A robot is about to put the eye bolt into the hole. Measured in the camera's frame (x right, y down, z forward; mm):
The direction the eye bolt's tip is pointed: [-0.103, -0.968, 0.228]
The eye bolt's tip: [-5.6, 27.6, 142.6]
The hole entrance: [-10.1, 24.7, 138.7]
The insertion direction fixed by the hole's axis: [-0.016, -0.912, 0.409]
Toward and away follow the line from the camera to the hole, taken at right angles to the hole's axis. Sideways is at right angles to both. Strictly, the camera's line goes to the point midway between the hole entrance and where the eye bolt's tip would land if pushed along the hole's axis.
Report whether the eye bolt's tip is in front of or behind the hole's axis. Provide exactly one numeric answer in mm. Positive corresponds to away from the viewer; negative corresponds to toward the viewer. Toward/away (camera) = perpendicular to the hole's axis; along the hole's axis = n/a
4.5
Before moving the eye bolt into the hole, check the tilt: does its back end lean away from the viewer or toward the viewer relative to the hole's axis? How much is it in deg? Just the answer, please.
11° away
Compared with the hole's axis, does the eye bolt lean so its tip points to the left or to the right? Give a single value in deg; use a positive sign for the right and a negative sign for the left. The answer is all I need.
-6
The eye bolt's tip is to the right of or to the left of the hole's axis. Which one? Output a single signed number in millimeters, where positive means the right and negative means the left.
4.8
